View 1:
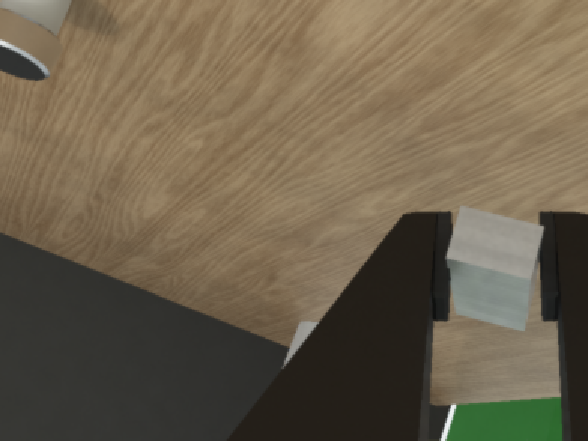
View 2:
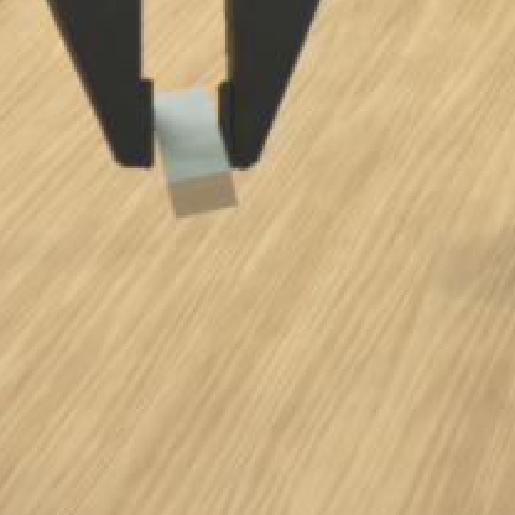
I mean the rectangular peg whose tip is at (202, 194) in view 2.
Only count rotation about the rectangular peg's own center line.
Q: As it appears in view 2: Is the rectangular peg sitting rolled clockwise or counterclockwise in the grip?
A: Counterclockwise
